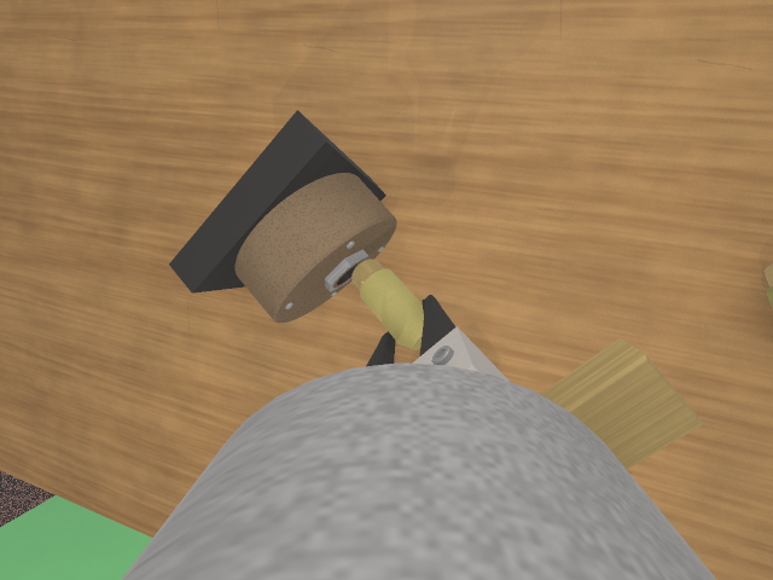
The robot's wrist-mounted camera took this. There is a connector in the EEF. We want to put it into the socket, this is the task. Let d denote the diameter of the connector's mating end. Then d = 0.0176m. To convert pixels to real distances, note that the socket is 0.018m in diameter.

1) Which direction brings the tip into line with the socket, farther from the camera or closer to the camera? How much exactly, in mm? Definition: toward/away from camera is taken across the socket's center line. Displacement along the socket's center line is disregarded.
Hard to tell from this view: probably between 8 mm closer and 6 mm farther. I'd look again from closer, or from another side.
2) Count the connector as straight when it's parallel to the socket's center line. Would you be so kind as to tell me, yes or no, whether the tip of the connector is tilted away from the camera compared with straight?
Yes
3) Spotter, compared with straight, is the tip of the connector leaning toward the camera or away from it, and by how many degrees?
Away from the camera, 24°
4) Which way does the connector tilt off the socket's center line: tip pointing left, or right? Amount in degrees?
Right, 1°
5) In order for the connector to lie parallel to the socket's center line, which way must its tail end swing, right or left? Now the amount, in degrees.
Right, 1°
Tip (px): [362, 268]
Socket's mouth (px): [349, 274]
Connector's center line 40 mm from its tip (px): [406, 318]
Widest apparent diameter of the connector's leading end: 22 px
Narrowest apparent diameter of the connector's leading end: 13 px
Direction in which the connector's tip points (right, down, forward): [-0.58, -0.65, 0.49]
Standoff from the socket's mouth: 3 mm
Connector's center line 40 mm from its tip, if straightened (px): [410, 323]
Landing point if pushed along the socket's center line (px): [359, 265]
